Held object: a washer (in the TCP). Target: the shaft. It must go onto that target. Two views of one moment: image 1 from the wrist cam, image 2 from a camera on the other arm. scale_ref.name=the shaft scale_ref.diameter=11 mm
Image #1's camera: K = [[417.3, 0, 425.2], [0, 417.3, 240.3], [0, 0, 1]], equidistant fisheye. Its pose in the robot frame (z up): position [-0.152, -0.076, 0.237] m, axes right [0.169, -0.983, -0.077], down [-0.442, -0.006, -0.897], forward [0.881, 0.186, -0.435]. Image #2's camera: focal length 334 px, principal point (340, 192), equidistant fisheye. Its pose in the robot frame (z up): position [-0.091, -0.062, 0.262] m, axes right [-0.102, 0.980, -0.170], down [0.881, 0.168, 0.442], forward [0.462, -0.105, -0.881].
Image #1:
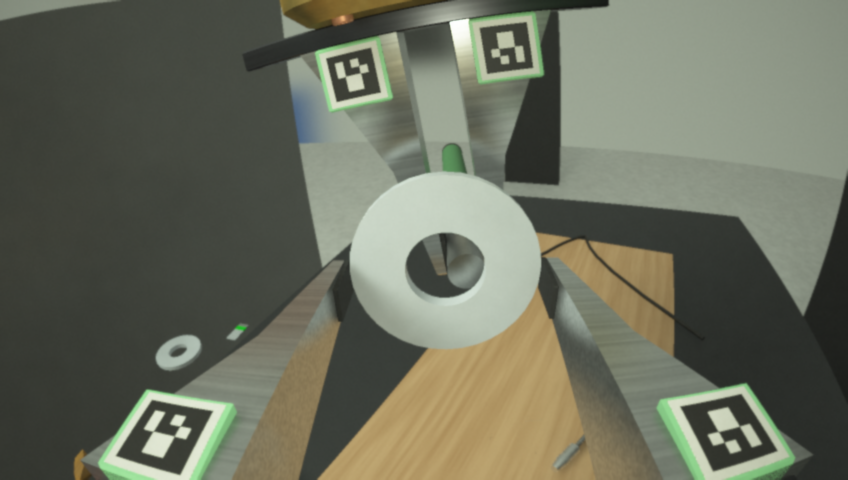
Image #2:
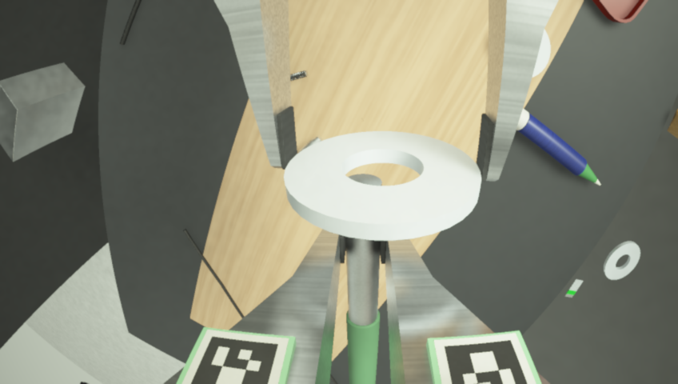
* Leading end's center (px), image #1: (445, 263)
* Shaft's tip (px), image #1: (466, 271)
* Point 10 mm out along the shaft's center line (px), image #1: (469, 289)
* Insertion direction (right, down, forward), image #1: [0.03, -0.40, 0.91]
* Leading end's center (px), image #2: (382, 180)
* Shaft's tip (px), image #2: (362, 182)
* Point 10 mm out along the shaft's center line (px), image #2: (361, 148)
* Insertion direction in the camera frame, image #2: [0.04, 0.88, 0.48]
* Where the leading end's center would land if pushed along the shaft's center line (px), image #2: (382, 190)
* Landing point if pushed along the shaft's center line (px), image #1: (445, 258)

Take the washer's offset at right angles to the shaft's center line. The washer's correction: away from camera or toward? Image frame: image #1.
Away from the camera.

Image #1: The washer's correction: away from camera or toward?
Away from the camera.

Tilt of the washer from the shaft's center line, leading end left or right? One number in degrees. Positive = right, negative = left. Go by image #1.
0

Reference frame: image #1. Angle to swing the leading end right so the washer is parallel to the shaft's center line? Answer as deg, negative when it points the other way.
0

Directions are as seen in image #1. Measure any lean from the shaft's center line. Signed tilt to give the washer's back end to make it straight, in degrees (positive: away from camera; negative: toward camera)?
+2°

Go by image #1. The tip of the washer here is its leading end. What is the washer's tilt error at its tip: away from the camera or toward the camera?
The tip is off by 2° away from the camera.
